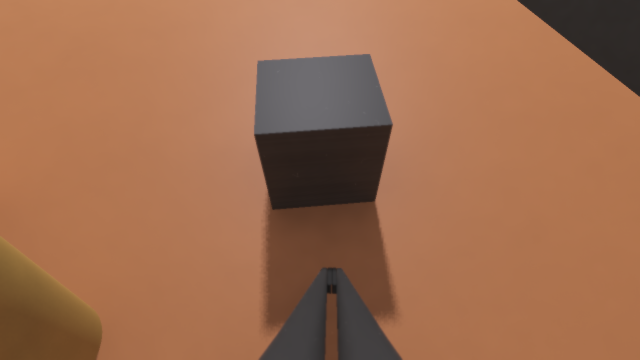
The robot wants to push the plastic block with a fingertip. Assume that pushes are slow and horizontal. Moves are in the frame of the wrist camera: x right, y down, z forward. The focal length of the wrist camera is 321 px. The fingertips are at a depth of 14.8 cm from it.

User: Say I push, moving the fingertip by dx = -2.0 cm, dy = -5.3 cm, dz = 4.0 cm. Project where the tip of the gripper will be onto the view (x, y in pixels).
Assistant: (296, 161)

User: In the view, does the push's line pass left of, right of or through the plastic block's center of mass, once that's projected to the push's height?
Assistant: Left of it

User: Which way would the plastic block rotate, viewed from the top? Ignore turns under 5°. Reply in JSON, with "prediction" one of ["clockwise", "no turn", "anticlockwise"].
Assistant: {"prediction": "clockwise"}

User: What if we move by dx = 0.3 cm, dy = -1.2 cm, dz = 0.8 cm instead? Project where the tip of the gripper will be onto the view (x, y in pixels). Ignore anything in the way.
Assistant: (337, 241)

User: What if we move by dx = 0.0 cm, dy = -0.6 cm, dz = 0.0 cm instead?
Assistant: (331, 259)
